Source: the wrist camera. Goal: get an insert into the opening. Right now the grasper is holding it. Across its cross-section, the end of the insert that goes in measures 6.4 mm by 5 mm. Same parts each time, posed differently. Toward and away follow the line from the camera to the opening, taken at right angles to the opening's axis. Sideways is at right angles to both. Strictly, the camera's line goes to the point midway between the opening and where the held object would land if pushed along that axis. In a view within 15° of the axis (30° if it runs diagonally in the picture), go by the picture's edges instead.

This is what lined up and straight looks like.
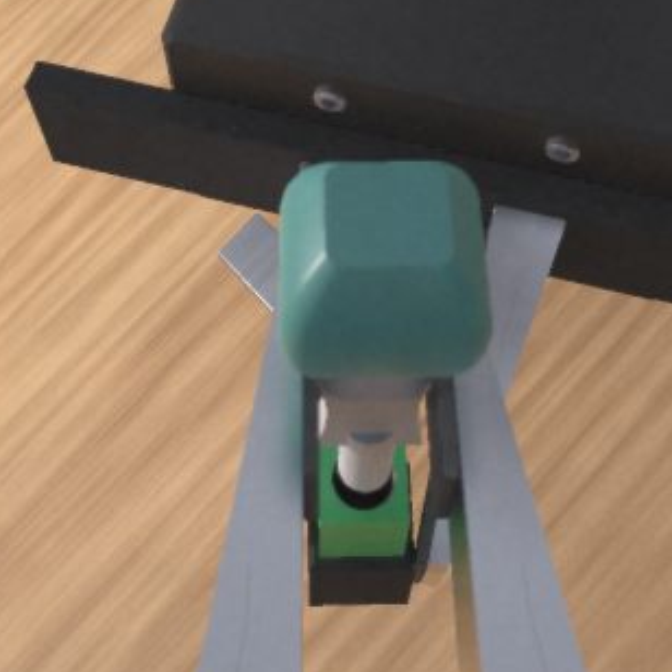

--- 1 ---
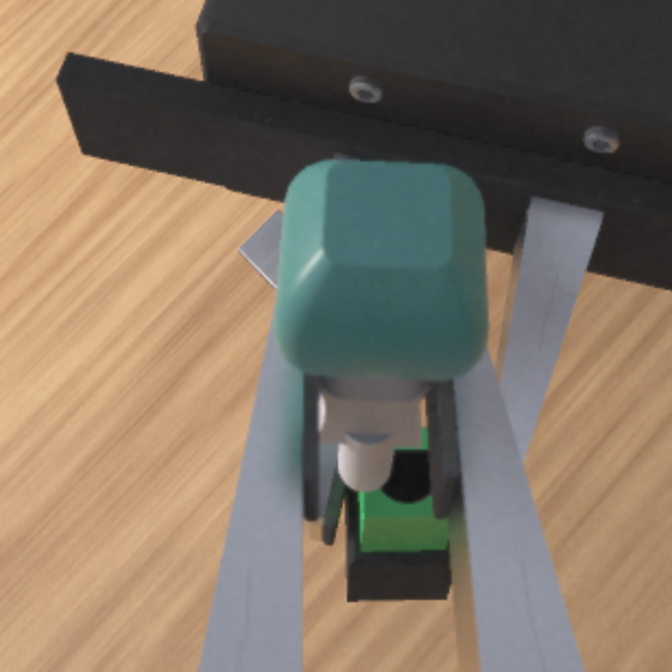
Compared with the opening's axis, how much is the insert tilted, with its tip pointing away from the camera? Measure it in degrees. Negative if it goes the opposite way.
0
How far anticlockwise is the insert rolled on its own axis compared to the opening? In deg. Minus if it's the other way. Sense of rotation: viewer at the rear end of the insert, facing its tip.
-4
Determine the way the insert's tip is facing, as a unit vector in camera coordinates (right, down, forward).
[-0.03, 0.65, 0.76]

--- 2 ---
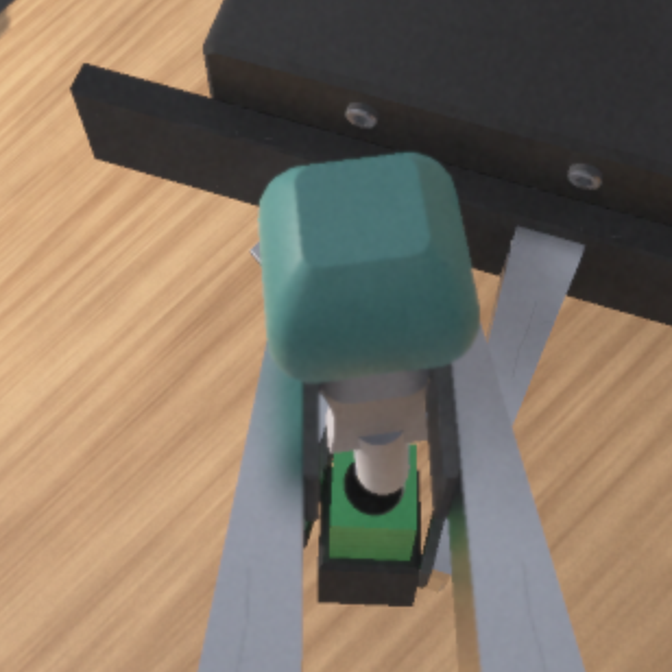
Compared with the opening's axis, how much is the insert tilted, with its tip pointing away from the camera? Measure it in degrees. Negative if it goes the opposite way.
0
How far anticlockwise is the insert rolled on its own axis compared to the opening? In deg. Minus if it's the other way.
9
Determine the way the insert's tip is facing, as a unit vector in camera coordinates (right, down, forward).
[0.05, 0.66, 0.75]

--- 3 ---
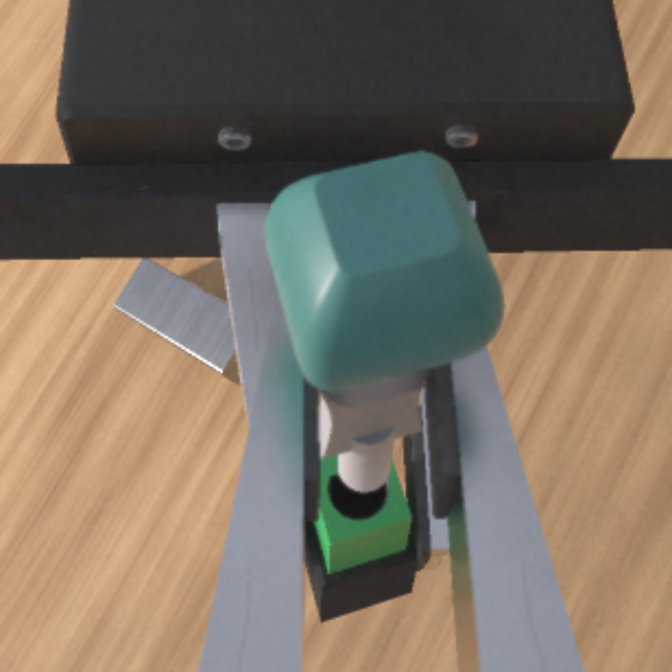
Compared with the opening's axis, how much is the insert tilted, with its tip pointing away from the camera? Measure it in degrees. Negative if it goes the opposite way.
0
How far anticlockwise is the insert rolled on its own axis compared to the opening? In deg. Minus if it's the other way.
-1
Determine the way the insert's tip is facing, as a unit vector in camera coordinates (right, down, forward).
[-0.03, 0.65, 0.76]

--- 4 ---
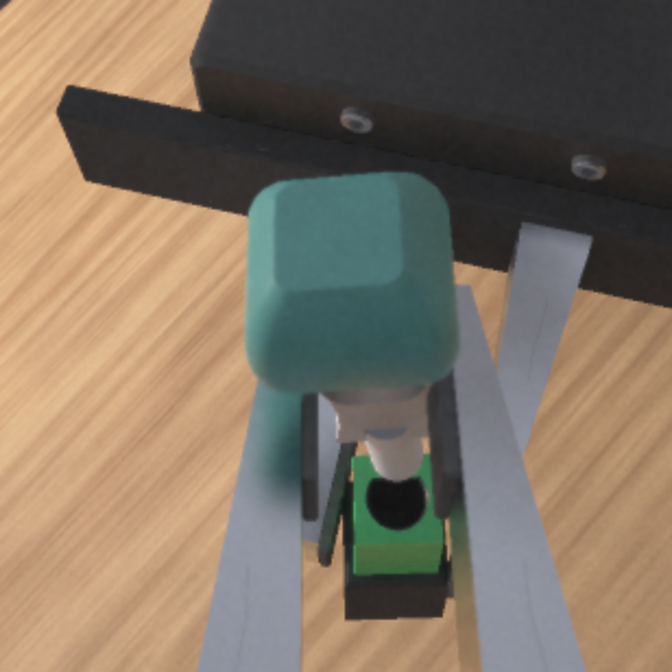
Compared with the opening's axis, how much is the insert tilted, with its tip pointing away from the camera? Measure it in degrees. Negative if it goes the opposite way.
3
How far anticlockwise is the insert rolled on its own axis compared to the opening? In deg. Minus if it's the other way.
0
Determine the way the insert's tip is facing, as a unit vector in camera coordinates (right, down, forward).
[0.11, 0.61, 0.78]

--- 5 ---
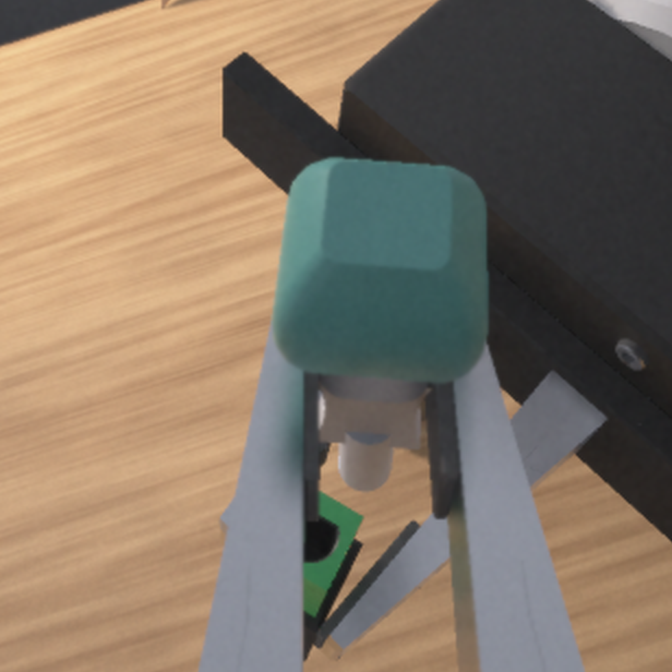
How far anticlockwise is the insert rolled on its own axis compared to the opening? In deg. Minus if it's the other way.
23
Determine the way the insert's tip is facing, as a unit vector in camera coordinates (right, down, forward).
[-0.03, 0.65, 0.76]
